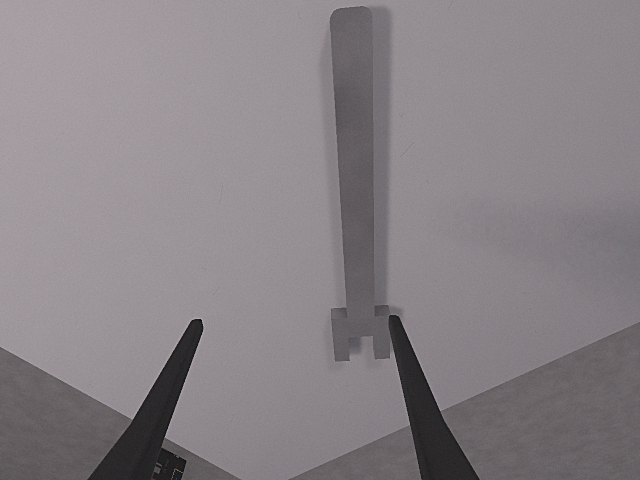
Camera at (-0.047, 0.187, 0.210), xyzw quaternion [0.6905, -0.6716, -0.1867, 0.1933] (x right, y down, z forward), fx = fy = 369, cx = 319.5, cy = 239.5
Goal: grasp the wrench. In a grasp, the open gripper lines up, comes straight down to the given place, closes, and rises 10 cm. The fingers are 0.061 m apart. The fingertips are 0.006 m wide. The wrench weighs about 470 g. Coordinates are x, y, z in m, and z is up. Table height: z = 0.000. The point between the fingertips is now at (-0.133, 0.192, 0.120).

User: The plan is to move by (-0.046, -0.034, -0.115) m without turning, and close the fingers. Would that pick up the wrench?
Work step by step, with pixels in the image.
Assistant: Open fingertips: (310, 252) and (402, 250)
Their height above the table: 0.006 m
Way in: clear.
The fingers overlap it by 0.006 m from their tips.
Width at the pads: 0.019 m
Once gripped, the pads press on it head-on.
Weight: about 470 g
Center of mass: (357, 240), 0.009 m horizontally from the middle of where it's gripped
The pads can hold that.
Answer: Yes.

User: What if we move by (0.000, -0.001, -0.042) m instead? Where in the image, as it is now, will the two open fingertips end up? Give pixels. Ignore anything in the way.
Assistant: (232, 253) and (375, 250)

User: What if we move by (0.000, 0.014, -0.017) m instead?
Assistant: (176, 290) and (342, 286)

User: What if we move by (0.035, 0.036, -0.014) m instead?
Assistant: (84, 205) and (280, 200)

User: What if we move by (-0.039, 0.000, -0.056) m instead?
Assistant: (242, 301) and (361, 299)

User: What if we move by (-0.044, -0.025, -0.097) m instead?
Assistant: (296, 264) and (395, 262)

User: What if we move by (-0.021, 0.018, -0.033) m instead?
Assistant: (188, 304) and (329, 301)

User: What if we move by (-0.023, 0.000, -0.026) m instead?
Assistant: (226, 320) and (371, 318)

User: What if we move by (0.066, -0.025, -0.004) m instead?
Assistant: (270, 115) and (520, 108)
